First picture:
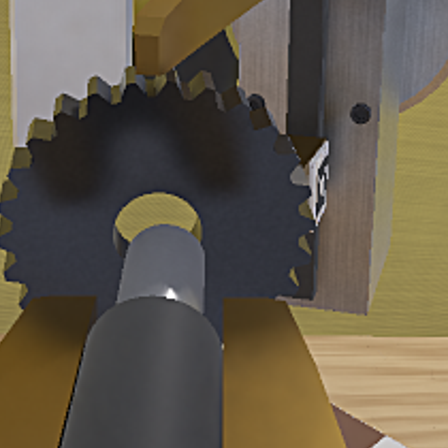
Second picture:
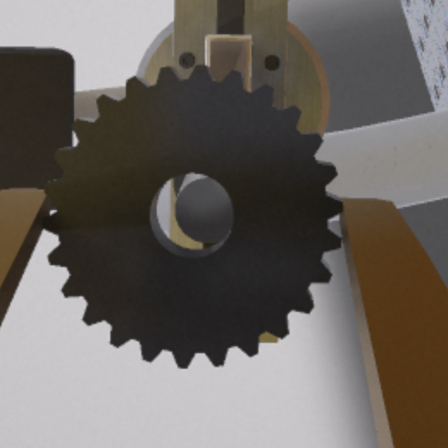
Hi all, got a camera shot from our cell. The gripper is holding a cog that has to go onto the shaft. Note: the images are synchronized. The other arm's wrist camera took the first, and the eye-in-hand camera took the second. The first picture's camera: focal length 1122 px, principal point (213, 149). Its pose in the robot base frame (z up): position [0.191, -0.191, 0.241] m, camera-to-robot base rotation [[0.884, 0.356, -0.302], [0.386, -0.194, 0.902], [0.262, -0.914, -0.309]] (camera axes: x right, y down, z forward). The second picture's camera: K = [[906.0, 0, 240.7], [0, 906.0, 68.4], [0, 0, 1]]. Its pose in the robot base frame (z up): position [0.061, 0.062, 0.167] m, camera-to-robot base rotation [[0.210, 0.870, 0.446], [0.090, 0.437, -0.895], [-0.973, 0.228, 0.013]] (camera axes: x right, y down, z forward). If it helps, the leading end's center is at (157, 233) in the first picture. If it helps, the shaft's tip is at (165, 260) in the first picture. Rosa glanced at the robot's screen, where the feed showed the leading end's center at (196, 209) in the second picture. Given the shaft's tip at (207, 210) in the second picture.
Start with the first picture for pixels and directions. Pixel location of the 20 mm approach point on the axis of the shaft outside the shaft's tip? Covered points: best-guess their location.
(172, 205)

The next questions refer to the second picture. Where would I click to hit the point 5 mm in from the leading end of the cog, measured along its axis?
(193, 213)

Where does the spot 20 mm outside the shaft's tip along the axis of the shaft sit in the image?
(201, 241)

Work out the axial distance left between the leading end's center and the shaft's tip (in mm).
5.5

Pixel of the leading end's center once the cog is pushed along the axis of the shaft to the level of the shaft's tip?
(198, 201)

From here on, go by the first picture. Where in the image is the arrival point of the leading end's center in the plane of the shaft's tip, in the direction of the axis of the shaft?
(155, 250)

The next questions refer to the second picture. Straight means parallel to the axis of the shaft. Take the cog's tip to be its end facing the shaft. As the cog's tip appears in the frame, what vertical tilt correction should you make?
Tip tilted up

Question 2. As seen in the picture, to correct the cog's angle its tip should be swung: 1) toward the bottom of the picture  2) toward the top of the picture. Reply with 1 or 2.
2

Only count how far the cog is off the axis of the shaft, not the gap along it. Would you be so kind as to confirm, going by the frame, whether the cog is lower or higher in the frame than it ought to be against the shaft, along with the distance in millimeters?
Higher, 1.4 mm

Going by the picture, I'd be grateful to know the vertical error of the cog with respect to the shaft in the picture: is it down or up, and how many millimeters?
Up, 1.4 mm

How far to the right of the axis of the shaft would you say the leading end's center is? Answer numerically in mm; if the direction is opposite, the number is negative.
-1.5

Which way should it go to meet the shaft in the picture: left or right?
Right

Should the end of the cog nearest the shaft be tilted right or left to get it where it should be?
left
